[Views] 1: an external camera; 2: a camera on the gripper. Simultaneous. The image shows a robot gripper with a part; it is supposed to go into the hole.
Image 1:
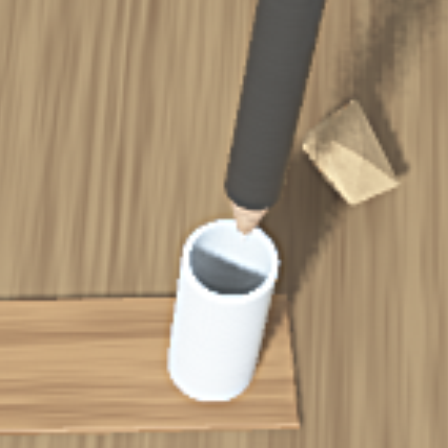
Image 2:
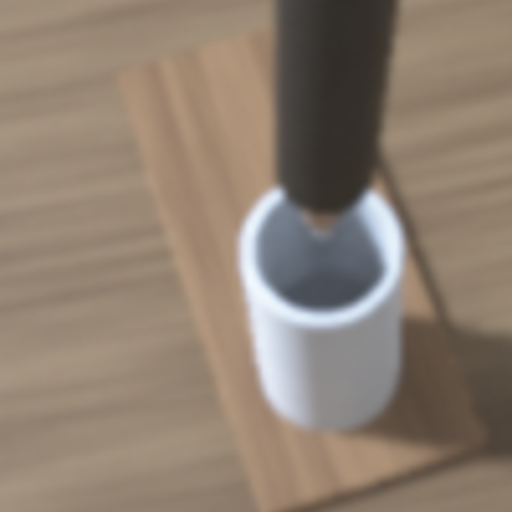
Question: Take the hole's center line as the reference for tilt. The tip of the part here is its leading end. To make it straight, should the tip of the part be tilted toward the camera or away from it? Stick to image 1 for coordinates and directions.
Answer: The tip should be tilted 3° away from the camera.

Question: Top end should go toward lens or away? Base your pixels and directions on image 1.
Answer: toward

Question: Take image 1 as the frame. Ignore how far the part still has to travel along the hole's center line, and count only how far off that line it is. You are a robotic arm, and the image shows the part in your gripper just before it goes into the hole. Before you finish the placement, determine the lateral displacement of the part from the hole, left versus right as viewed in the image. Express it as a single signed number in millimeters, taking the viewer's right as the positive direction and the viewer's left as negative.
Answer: +1.8 mm

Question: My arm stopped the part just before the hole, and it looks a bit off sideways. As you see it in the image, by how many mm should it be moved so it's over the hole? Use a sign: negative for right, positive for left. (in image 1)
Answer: +1.8 mm

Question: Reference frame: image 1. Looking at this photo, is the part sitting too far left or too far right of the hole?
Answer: It's sitting too far right.
